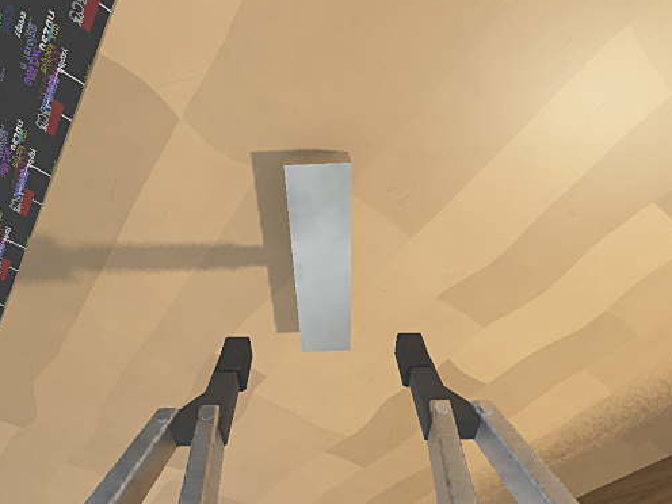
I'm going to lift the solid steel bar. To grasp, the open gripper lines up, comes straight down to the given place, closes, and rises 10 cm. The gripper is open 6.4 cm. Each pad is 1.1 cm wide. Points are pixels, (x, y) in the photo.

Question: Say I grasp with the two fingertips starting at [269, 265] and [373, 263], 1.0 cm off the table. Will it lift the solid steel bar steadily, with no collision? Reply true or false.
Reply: true
